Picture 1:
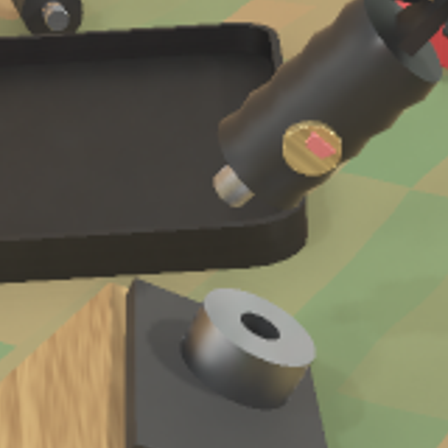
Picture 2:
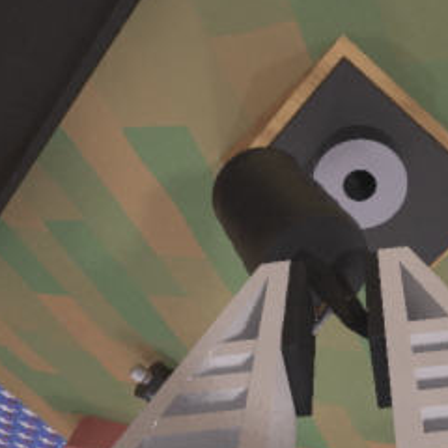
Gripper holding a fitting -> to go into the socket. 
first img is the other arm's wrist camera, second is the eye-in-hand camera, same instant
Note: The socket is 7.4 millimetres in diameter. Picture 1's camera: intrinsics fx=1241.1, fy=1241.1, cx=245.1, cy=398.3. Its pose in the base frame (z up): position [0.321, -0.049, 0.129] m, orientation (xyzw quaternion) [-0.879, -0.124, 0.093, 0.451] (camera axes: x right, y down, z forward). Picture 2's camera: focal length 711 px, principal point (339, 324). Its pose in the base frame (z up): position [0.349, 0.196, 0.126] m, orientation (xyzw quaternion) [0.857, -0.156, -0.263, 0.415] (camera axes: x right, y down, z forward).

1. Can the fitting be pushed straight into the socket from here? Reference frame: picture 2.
No. Swing the fitting's back end 20° left and 5° away from the camera, pivoting on its tip. Shift the fitting 22.5 mm right and 3.3 mm away from the camera. Then slide it straight in.
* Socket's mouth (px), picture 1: (260, 326)
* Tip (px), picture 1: (228, 191)
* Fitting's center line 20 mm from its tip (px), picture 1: (309, 119)
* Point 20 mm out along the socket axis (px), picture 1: (317, 226)
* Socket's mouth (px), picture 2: (359, 185)
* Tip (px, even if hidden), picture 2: (250, 181)
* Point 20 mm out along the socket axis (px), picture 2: (362, 226)
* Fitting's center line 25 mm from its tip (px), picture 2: (287, 229)
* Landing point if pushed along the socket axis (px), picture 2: (256, 160)
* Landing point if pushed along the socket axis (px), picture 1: (199, 245)
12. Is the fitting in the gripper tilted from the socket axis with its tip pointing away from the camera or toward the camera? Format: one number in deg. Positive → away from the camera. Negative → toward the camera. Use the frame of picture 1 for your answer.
9
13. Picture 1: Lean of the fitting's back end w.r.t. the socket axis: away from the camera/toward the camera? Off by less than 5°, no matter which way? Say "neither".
Toward
